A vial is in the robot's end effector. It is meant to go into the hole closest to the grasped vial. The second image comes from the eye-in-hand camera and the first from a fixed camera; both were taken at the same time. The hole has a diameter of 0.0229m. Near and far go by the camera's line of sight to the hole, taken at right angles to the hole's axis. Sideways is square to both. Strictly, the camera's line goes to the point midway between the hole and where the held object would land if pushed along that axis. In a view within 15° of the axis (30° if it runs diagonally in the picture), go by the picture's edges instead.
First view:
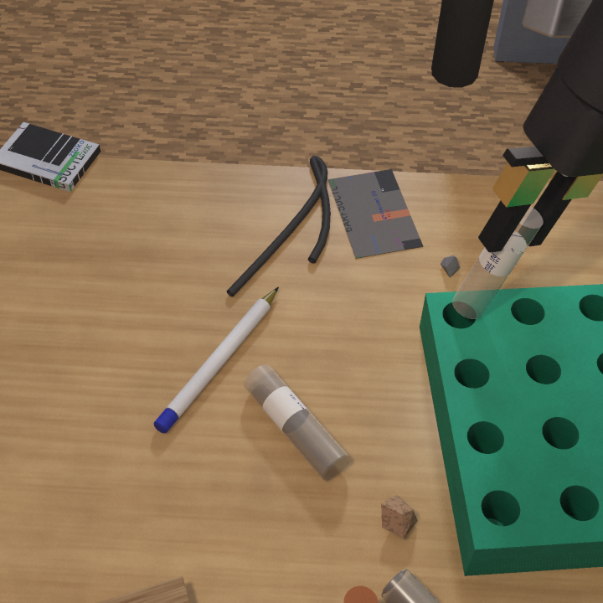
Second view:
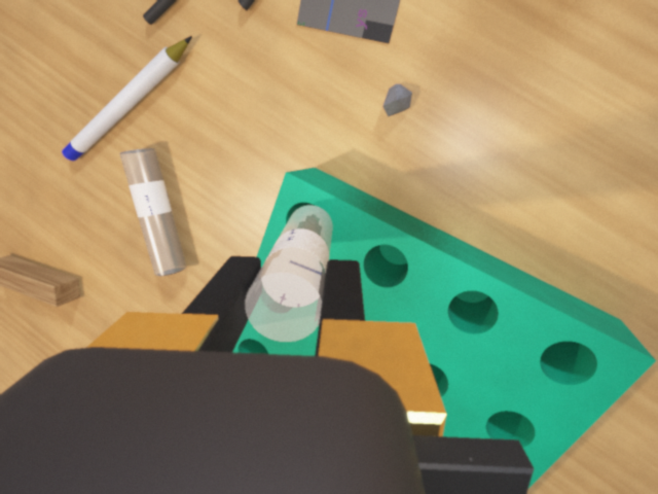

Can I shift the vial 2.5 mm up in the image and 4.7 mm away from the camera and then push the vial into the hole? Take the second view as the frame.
No. Tilt the vial's tail end 11° up in the image and 14° away from the camera, pivoting on its tip. Then make that move, and push it straight in.
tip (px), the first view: (466, 307)
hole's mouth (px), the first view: (459, 314)
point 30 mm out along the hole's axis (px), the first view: (465, 287)
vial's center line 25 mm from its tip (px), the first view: (482, 282)
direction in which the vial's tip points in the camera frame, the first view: [-0.30, 0.65, 0.70]
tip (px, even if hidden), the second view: (310, 226)
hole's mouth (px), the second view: (305, 223)
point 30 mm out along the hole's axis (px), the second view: (278, 237)
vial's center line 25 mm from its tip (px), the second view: (305, 241)
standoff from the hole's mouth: 5.3 mm
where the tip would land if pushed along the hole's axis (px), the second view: (314, 224)
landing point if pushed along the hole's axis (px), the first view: (465, 312)
